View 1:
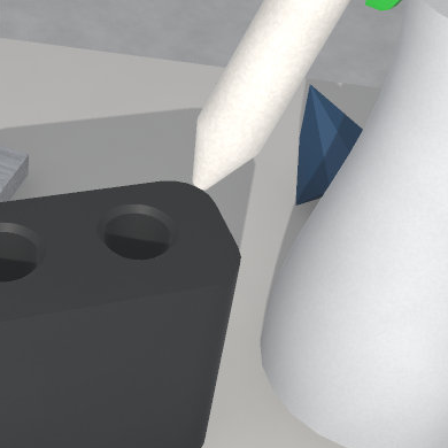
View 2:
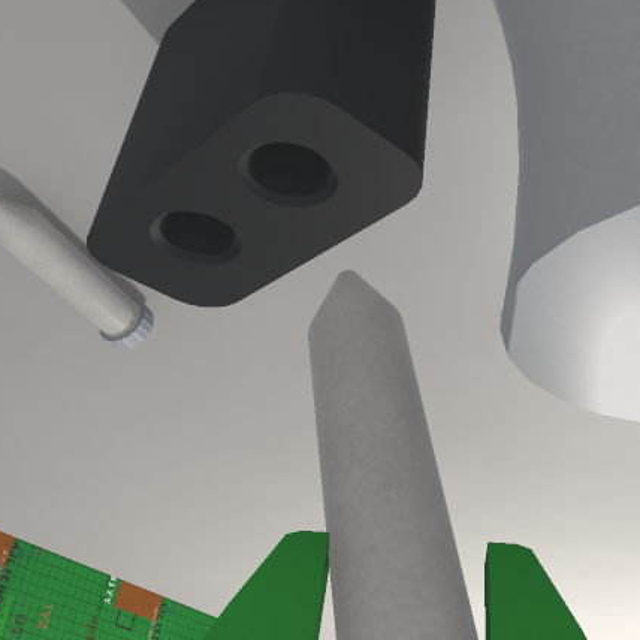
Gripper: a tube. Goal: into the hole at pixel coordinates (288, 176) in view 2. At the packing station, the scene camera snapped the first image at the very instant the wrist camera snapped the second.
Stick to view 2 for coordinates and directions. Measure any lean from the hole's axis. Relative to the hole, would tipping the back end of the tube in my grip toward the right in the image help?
No
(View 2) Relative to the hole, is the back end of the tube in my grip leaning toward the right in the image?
Yes
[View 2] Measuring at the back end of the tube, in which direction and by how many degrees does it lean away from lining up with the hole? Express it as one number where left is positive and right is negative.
-9°
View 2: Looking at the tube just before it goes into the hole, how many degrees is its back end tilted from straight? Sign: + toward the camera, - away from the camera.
+21°
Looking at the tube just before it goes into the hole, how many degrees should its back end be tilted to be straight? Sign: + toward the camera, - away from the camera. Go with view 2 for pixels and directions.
-21°
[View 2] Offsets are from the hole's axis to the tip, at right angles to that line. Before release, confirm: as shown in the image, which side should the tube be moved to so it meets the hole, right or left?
Left
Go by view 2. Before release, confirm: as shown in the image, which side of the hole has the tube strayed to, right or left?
Right
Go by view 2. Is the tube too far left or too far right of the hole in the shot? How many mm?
Right, 12 mm
